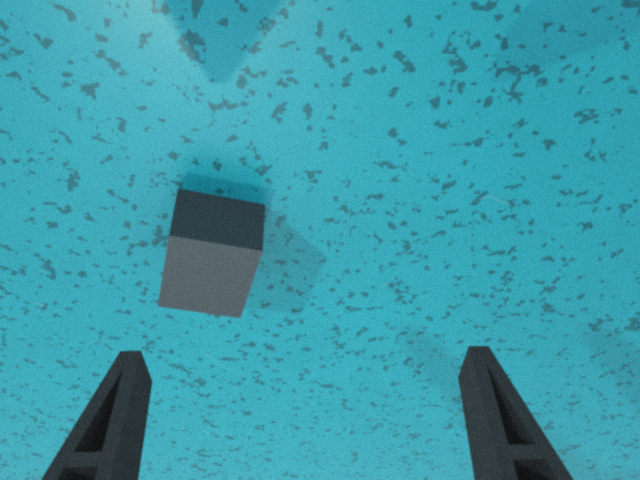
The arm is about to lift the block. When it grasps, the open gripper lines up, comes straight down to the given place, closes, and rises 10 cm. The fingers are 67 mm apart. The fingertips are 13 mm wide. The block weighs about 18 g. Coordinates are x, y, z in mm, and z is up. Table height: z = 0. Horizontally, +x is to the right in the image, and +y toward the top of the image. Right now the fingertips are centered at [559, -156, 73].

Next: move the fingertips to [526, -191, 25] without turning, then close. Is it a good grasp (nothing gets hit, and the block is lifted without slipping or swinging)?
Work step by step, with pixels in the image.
Open fingertips: [89, 290] and [310, 287]
Their height above the table: 25 mm
Way in: clear.
Between the pads: nothing. They close 5 mm short of it.
Answer: No

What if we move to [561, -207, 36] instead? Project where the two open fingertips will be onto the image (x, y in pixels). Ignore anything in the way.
[208, 345] and [422, 342]

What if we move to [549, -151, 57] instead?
[110, 293] and [410, 290]
